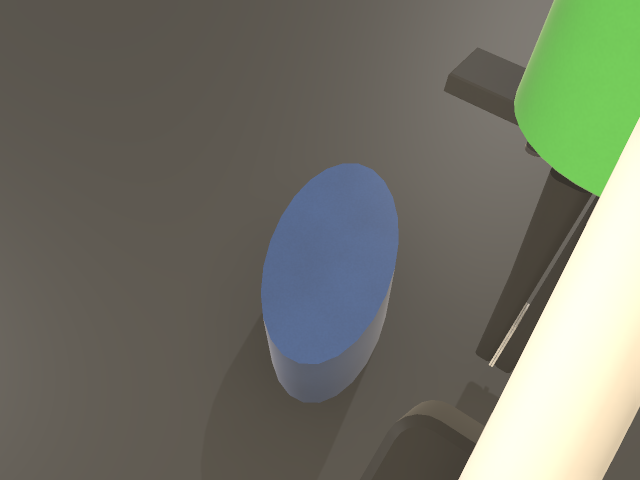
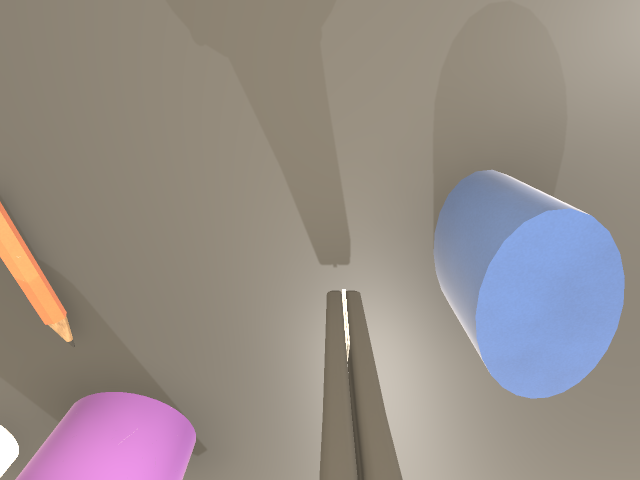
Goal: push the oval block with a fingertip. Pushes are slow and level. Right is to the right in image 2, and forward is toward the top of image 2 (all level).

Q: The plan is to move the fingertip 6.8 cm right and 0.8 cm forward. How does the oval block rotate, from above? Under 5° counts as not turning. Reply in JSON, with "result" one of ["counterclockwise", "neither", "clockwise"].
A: {"result": "counterclockwise"}

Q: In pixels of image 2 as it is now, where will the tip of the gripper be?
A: [501, 283]

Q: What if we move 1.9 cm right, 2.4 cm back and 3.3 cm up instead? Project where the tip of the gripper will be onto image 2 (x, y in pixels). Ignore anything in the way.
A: [395, 405]

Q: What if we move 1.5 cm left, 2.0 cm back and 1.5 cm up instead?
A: [309, 358]
